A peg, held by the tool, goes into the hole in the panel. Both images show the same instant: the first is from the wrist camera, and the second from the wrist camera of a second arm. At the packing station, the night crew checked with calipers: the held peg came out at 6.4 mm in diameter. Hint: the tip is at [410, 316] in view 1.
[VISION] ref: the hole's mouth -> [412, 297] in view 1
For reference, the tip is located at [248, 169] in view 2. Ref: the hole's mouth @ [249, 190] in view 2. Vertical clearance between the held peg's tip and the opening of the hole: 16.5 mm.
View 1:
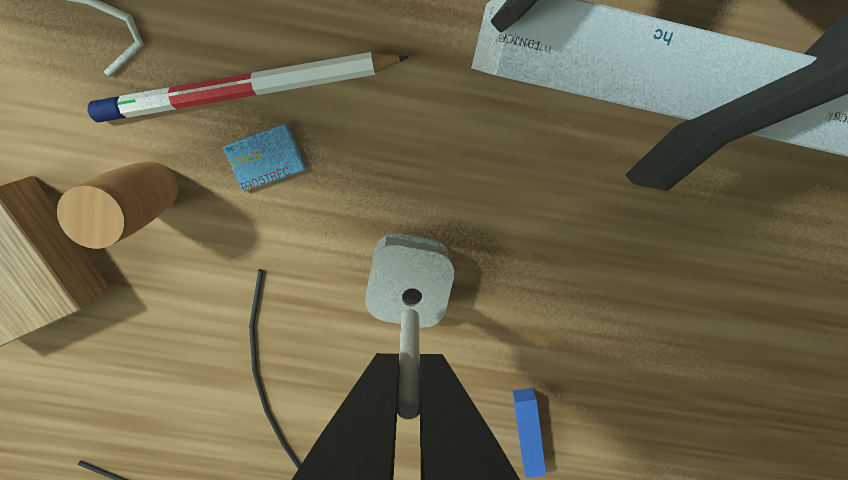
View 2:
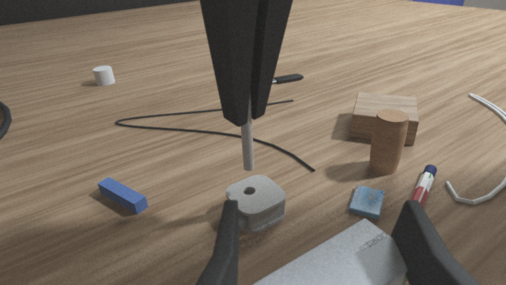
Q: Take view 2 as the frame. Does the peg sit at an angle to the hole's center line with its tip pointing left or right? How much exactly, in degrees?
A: 0.0°
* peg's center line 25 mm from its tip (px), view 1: [409, 351]
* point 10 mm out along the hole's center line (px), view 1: [412, 308]
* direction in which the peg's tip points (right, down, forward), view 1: [-0.01, -0.32, 0.95]
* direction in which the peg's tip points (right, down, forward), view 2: [0.04, 0.86, 0.51]
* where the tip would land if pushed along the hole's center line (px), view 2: [250, 190]
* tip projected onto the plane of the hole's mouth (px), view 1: [410, 297]
